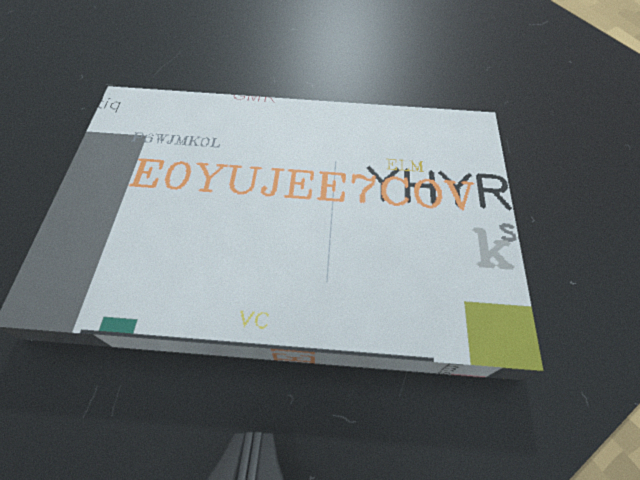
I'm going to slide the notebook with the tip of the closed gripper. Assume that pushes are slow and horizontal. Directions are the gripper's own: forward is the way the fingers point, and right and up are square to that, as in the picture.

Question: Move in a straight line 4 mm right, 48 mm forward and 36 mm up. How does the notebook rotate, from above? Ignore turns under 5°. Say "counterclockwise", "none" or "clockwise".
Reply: none
